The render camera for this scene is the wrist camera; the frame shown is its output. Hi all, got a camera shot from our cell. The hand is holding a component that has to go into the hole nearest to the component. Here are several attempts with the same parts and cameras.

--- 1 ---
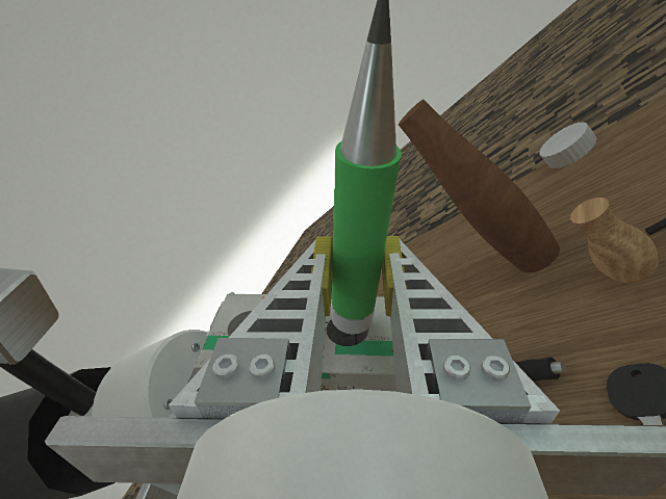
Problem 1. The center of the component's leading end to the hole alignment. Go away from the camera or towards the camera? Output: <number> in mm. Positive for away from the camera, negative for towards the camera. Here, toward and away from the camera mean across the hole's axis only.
-3.2
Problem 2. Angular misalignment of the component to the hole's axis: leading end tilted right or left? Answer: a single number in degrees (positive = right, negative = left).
-4
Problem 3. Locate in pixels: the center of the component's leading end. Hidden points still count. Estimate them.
(351, 317)
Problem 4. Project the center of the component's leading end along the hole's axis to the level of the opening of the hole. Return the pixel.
(351, 323)

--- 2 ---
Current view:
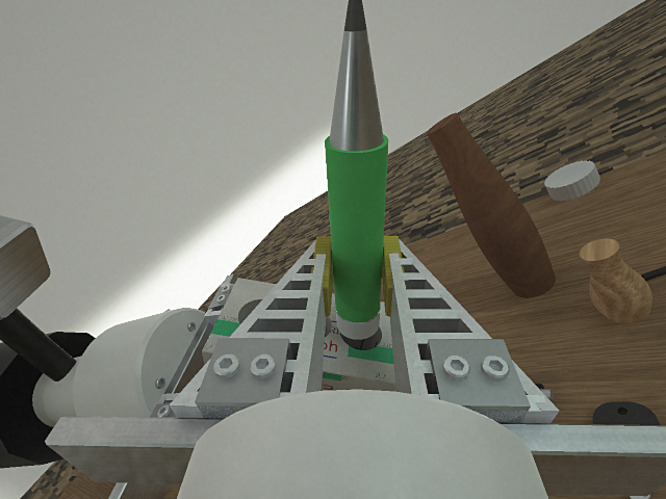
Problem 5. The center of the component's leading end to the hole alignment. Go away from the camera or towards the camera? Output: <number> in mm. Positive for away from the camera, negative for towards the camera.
-0.3
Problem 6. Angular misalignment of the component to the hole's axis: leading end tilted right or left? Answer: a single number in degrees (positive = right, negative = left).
9
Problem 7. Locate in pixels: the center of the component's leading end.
(357, 323)
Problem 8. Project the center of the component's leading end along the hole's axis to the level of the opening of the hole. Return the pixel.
(356, 330)
